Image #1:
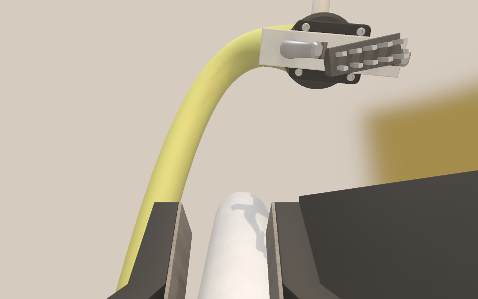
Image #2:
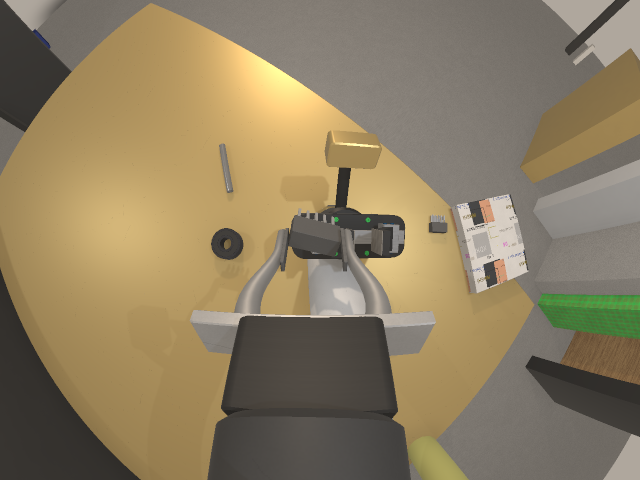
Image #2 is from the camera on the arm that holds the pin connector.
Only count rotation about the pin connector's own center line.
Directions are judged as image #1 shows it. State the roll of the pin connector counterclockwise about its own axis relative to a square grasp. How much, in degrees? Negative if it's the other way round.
+16.9
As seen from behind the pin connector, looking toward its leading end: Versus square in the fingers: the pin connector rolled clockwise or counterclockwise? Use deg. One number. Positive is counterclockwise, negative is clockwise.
-16.9
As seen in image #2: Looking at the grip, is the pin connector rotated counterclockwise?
No
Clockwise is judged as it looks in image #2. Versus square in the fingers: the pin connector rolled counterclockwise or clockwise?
Clockwise
